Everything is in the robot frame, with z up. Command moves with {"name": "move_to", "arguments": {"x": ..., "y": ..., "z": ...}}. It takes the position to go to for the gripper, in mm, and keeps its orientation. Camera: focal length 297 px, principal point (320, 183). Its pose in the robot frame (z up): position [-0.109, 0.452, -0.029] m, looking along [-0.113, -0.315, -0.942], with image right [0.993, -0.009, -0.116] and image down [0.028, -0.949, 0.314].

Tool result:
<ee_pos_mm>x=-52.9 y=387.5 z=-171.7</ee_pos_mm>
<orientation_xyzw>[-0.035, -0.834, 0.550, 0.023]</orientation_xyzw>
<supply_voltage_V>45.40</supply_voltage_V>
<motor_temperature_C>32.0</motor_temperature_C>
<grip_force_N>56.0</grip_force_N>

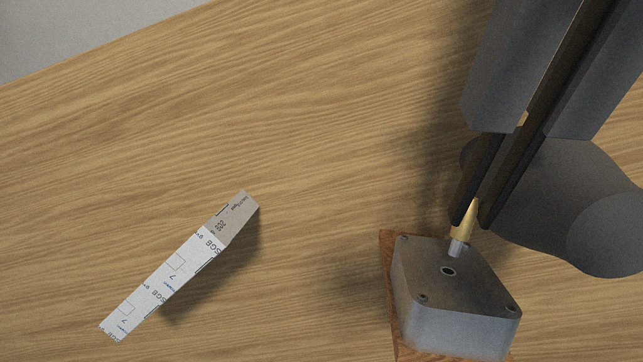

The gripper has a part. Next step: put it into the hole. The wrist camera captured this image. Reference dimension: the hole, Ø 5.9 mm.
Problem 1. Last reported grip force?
56.0 N
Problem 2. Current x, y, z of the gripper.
x=-52.9 y=387.5 z=-171.7
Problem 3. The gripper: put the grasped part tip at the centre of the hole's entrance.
{"name": "move_to", "arguments": {"x": -54.6, "y": 379.0, "z": -170.4}}
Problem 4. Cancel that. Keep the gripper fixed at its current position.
{"name": "move_to", "arguments": {"x": -52.9, "y": 387.5, "z": -171.7}}
